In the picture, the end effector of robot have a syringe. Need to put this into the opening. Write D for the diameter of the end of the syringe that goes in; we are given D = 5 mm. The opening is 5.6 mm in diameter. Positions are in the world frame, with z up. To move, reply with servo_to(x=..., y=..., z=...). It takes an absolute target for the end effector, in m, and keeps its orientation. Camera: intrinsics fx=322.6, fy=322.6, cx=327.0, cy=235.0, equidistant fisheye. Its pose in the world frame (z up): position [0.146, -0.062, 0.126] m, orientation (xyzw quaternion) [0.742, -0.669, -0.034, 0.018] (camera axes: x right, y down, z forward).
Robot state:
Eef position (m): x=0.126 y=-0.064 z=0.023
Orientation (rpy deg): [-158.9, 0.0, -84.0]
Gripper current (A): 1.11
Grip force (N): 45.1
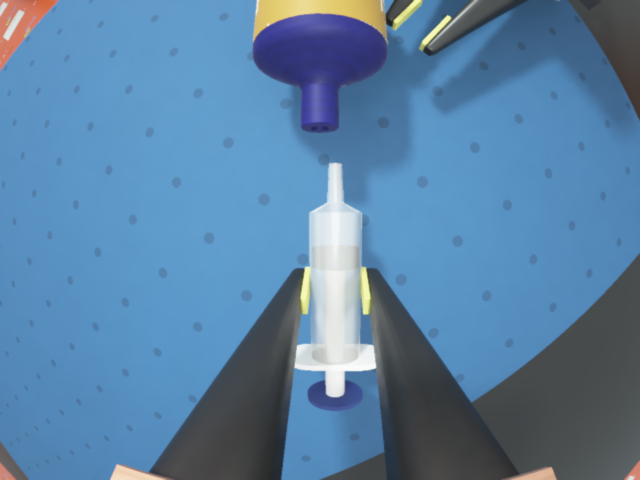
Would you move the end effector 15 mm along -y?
servo_to(x=0.126, y=-0.079, z=0.023)
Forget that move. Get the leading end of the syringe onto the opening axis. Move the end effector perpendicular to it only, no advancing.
servo_to(x=0.126, y=-0.059, z=0.024)
